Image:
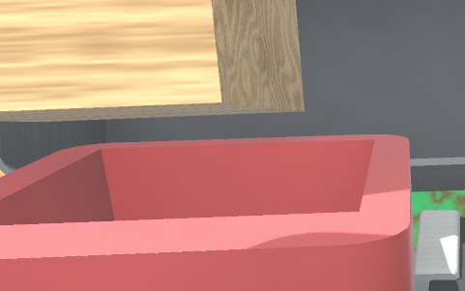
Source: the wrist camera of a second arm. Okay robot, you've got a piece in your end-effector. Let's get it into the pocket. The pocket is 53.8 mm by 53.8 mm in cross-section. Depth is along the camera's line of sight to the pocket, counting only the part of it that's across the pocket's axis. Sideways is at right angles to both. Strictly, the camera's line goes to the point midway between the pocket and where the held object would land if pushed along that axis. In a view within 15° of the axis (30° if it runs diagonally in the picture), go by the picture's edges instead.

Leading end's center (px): (113, 114)
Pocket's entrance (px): (205, 174)
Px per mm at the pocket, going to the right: 6.3
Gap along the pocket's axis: 0.0095 m
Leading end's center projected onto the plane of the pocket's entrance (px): (124, 171)
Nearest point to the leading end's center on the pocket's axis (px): (197, 116)

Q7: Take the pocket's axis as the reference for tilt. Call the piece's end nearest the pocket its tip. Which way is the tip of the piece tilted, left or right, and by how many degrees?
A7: Left, 3 degrees

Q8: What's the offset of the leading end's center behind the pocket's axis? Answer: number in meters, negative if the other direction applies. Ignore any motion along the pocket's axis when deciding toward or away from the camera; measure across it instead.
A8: 0.0092

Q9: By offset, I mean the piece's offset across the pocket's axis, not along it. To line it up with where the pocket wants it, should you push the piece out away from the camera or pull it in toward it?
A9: Pull in

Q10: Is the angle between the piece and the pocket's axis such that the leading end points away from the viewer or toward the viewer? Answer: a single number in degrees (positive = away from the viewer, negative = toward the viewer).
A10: -9

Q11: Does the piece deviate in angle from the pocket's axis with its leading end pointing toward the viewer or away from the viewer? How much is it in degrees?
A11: Toward, 9 degrees

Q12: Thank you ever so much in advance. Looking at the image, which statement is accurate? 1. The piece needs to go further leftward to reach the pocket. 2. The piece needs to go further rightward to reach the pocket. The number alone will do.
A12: 2

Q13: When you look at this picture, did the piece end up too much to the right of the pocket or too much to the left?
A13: left

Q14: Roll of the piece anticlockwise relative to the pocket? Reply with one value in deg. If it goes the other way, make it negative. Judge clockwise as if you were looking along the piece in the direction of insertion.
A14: -4

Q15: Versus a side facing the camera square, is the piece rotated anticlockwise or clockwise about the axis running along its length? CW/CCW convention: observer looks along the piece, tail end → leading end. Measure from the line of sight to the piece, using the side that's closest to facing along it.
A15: Clockwise
